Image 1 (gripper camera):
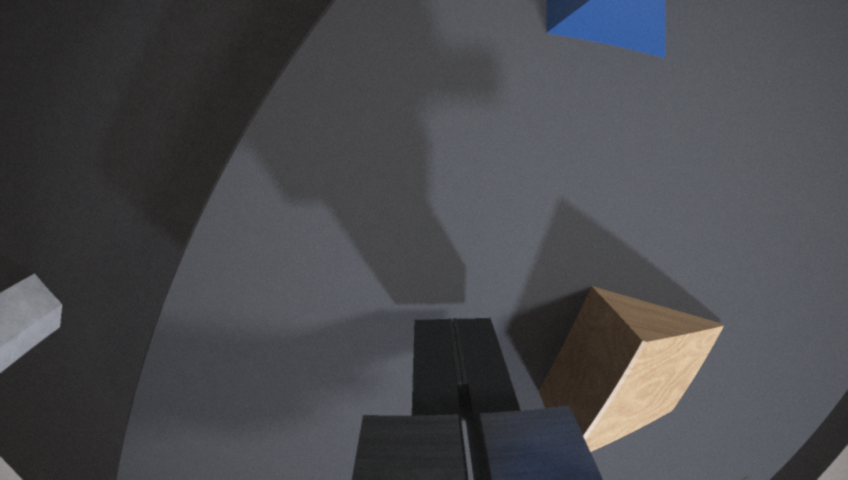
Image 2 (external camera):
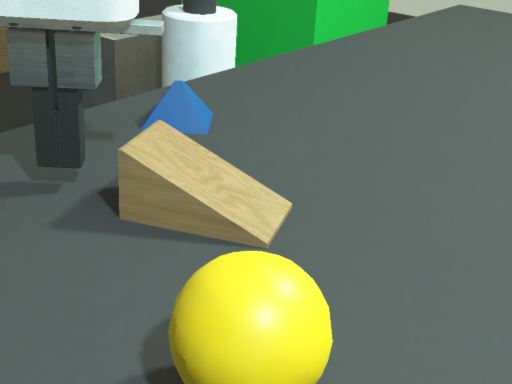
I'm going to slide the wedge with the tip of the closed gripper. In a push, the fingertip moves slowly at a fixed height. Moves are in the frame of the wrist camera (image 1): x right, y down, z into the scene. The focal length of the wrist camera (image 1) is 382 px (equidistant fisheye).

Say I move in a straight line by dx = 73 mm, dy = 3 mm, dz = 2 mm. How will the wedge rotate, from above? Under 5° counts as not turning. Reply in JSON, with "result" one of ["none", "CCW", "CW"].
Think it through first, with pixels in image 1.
The push goes from (452, 335) to (631, 333).
In image 1, it goes mostly right.
The center of mass is at (633, 371).
The push's line passes above the center of mass.
Pushing right, above the center of mass, turns it clockwise.
Answer: {"result": "CW"}
